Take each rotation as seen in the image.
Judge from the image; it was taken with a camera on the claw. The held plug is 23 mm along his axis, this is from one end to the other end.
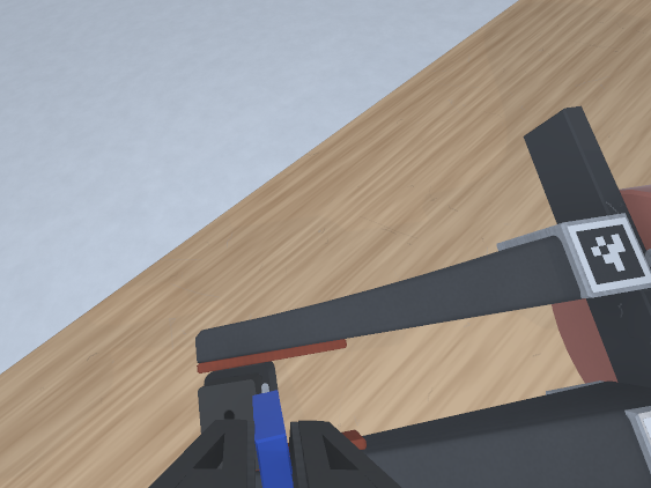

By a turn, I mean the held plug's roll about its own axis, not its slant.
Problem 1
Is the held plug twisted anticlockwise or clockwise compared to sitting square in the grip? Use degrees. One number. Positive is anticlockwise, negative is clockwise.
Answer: 13
